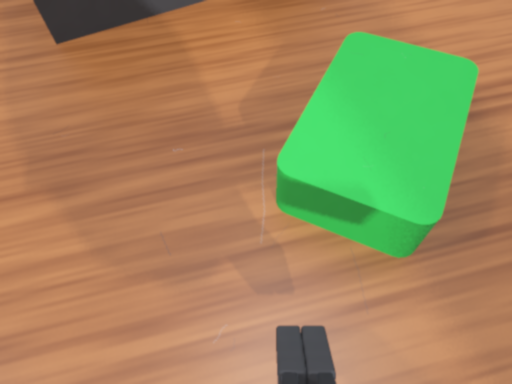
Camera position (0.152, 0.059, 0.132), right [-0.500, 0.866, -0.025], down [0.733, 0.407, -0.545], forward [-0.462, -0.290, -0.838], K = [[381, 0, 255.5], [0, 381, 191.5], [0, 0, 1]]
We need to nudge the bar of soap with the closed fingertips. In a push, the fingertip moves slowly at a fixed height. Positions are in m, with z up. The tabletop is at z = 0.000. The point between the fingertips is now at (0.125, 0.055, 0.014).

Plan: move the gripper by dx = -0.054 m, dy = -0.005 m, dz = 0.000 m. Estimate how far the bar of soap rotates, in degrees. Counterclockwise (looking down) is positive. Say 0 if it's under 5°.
0

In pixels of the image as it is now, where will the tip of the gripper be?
(353, 196)

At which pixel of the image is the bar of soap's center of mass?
(377, 133)

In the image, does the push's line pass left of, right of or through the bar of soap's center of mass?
Through it

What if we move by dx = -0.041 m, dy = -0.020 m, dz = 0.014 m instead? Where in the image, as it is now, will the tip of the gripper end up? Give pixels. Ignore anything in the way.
(304, 184)
